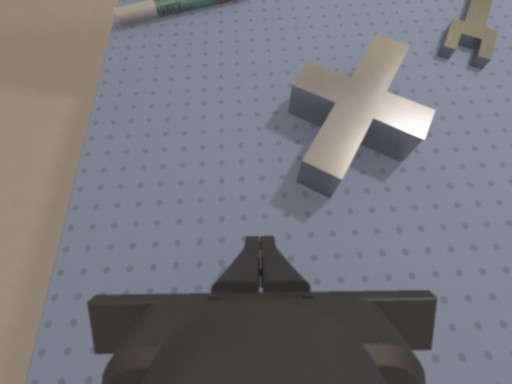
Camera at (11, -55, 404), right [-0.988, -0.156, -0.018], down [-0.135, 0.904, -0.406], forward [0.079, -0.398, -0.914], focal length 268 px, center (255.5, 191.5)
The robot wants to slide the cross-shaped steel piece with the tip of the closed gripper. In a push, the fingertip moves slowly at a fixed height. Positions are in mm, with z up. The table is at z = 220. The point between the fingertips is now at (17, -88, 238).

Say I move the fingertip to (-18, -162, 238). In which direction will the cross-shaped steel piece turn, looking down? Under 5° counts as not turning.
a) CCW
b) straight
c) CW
b

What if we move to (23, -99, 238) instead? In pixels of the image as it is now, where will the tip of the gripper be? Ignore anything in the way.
(254, 232)

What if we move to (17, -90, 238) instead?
(260, 247)

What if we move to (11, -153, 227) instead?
(280, 168)

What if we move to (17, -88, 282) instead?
(259, 230)

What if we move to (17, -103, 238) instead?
(263, 226)
